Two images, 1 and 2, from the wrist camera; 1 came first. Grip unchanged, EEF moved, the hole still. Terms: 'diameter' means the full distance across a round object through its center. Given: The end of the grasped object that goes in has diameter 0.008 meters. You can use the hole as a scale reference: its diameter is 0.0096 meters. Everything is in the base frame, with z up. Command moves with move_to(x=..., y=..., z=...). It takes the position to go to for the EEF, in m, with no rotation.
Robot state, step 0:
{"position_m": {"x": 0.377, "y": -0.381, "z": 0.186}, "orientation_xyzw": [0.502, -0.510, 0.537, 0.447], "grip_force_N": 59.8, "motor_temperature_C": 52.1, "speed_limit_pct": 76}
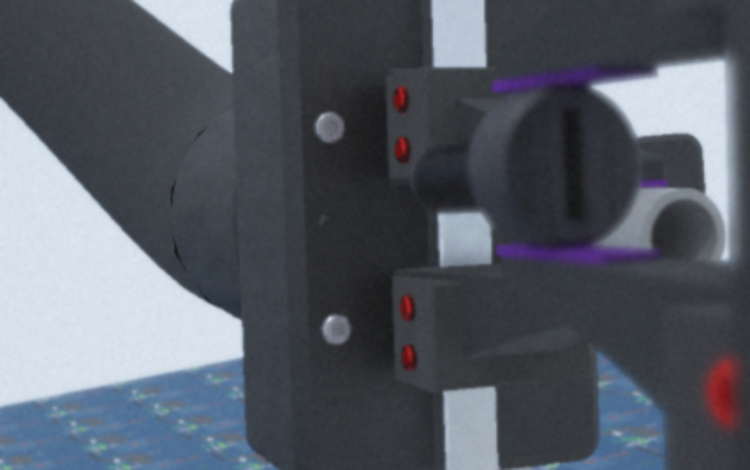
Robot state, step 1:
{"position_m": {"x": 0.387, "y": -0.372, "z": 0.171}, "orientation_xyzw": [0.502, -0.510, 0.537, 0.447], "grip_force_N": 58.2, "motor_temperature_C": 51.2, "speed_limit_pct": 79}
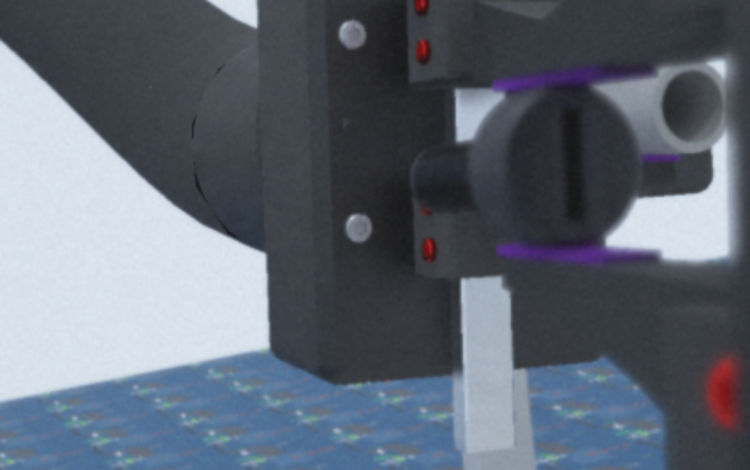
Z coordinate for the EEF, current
0.171

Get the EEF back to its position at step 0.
move_to(x=0.377, y=-0.381, z=0.186)
